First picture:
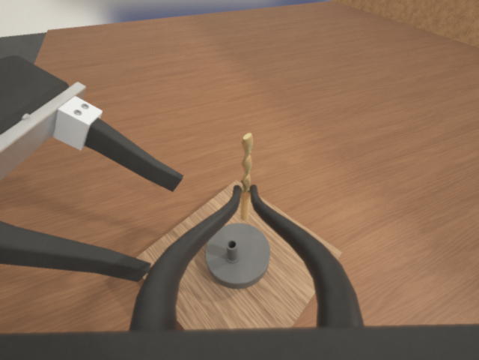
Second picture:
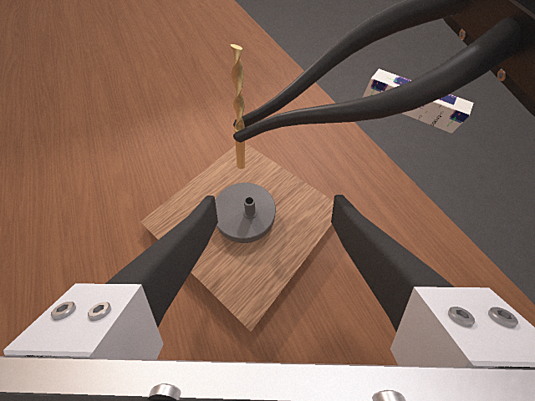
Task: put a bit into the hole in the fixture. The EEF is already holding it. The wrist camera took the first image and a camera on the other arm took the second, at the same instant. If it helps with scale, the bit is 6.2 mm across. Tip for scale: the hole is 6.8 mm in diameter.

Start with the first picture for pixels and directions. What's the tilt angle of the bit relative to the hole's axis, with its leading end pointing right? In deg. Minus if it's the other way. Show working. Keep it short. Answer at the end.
Leading end at (244, 217)
50 mm back along its center line: (246, 172)
If it were straight, that would be at (244, 169)
The difference has a component of 1.8 px right
At about 1.67 px/mm, that's 1.8 / 1.67 = 1.1 mm
Its upper end leans asin(1.1 / 50) = 1° that way, so its leading end points left
Answer: -1
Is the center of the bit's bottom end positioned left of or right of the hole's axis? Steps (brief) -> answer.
Leading end at (244, 217), hole at (231, 244)
Gap along the axis ≈ 32.8 mm
Pushed straight in, it lands at (244, 239)
Its miss has a component of 12.8 px right
Scale that way ≈ 1.18 px/mm
Offset = 12.8 / 1.18 = 10.8 mm
Answer: right
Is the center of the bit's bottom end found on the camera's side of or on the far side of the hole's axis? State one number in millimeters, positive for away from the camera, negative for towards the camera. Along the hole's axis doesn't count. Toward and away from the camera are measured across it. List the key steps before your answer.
The first picture: leading end at (244, 217), hole at (231, 244)
The second picture: leading end at (241, 166), hole at (249, 200)
Let g be the gap along the axis, d the offset away from the first picture's camera, and s the offset to the right in the first picture
s ≈ 10.8 mm
In the first picture it looks 18.6 mm out along the axis: 0.48 g + 0.88 d - 0.05 s = 18.6
In the second picture it looks -3.8 mm across the axis (right is positive): -1.0 d = -3.8
Solving: g = 32.9 mm, d = 3.8 mm
Answer: 3.8
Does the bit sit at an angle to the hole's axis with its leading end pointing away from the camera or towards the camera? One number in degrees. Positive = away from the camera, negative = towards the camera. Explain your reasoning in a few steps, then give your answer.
Leading end at (244, 217)
50 mm back along its center line: (246, 172)
If it were straight, that would be at (244, 169)
The difference has a component of 3.1 px towards the camera
At about 1.17 px/mm, that's 3.1 / 1.17 = 2.6 mm
Its upper end leans asin(2.6 / 50) = 3° that way, so its leading end points away from the camera
Answer: 3
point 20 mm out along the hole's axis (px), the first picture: (230, 231)
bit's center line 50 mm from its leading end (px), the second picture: (238, 105)
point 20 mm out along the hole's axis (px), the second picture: (248, 187)
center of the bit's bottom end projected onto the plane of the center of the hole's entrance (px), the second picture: (243, 190)
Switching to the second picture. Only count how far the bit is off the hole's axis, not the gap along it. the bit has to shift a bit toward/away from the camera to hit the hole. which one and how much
toward, 10.9 mm
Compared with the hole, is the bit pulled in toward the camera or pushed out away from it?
Pushed out
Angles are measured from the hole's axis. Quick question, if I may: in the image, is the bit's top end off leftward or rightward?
It is off 3° rightward.
